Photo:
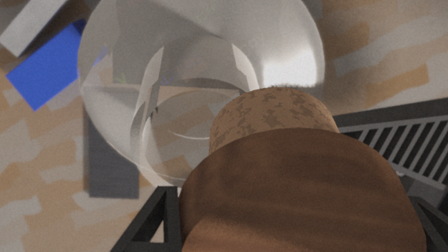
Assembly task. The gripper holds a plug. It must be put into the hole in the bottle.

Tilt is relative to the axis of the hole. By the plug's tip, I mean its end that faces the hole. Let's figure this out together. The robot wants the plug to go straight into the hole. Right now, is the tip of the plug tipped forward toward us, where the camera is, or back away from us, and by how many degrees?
Forward toward us, 9 degrees.
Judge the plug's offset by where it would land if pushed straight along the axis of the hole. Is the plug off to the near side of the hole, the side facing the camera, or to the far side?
near
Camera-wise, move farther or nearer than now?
Farther
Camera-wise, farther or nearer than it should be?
Nearer
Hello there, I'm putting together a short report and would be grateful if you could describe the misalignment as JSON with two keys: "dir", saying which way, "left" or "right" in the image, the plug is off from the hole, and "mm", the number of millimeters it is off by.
{"dir": "right", "mm": 17.8}
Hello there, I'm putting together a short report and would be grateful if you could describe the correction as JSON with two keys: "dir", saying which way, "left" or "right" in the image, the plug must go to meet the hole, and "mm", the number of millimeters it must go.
{"dir": "left", "mm": 17.8}
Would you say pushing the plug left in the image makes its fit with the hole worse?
No
